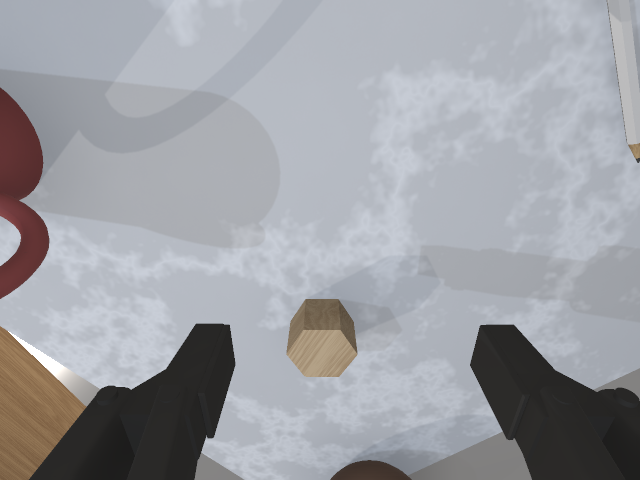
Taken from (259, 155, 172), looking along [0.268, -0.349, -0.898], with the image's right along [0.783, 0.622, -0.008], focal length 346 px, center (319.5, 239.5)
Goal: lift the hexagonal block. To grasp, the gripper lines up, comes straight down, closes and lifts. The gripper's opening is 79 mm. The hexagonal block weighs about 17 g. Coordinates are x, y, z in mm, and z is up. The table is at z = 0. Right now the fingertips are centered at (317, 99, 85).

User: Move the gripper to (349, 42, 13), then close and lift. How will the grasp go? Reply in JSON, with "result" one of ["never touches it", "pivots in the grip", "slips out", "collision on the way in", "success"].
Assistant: {"result": "success"}
